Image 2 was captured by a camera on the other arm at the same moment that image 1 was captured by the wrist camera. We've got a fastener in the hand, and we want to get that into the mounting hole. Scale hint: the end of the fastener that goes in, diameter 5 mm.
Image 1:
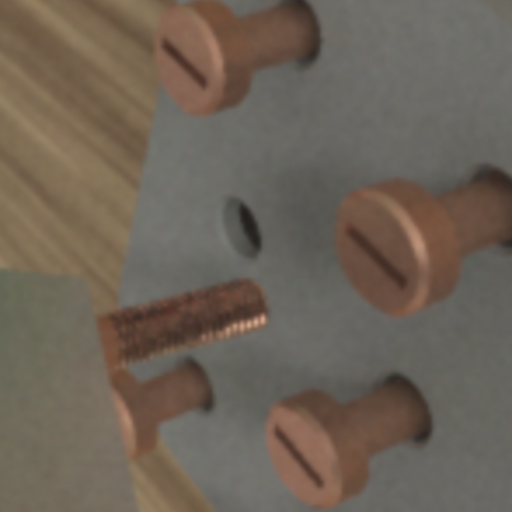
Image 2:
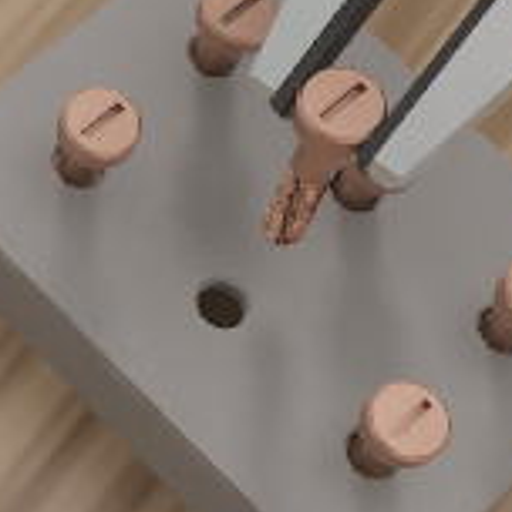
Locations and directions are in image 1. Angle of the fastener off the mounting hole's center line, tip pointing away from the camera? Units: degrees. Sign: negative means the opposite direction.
3

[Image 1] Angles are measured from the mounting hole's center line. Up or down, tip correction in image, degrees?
Up 6°

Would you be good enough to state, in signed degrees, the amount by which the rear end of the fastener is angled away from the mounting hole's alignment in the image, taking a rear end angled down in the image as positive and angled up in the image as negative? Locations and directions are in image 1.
-6°

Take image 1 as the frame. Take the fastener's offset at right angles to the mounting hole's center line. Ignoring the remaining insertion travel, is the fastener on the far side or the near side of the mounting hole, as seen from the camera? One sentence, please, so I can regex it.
It is on the near side.
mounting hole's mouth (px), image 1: (237, 229)
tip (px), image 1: (253, 303)
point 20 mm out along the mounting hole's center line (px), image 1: (63, 292)
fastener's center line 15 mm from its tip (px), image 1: (113, 339)
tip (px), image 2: (282, 229)
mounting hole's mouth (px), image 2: (223, 303)
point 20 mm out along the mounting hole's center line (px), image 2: (276, 235)
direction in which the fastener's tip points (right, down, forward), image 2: [0.03, 0.44, 0.90]
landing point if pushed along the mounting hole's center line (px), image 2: (267, 248)
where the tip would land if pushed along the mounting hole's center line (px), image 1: (301, 284)
